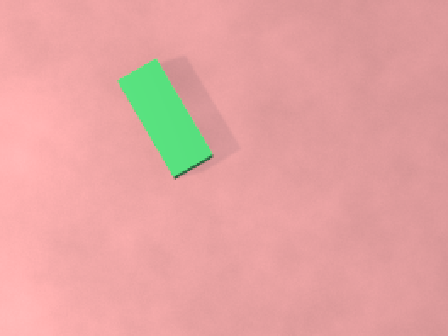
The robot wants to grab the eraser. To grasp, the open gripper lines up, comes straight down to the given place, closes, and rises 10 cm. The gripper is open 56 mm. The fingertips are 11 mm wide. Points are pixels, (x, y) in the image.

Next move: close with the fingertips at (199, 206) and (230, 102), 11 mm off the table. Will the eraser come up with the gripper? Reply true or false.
false
